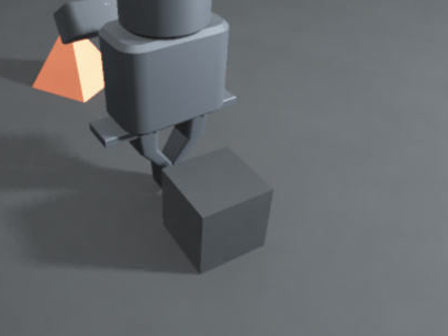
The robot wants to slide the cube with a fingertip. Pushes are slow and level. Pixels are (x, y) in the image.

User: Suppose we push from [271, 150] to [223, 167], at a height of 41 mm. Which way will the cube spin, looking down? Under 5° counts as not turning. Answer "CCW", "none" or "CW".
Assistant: CCW
